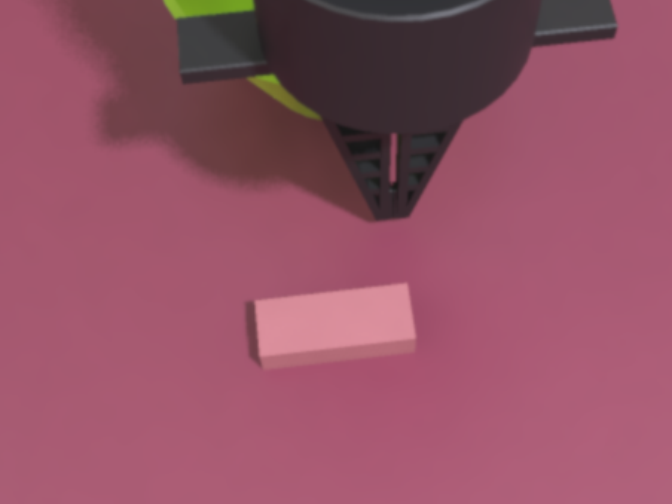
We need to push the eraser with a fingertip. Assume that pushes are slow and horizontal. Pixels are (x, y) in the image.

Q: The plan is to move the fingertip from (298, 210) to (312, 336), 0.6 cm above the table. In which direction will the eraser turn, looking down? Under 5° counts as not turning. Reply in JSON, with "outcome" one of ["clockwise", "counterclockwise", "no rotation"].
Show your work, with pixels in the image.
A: In the image, it goes mostly down.
The center of mass is at (335, 326).
The push's line passes left of the center of mass.
Pushing down, left of the center of mass, turns it counterclockwise.
Answer: {"outcome": "counterclockwise"}
